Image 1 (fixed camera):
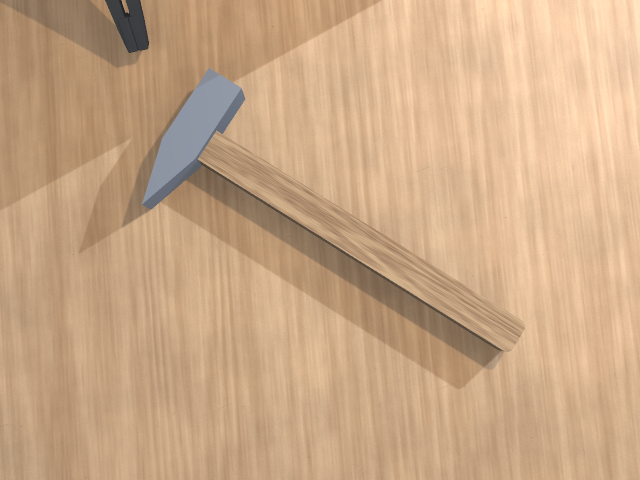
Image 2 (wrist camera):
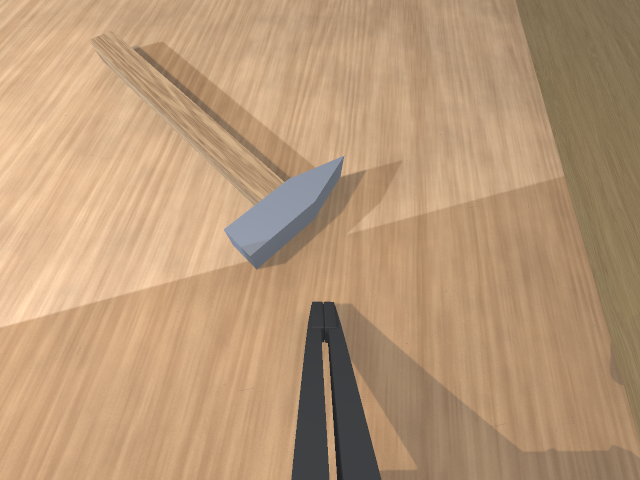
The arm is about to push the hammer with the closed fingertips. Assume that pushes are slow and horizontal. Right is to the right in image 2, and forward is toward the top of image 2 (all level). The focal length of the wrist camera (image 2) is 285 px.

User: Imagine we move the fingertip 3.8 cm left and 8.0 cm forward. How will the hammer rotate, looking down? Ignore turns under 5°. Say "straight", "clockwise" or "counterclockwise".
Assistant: straight
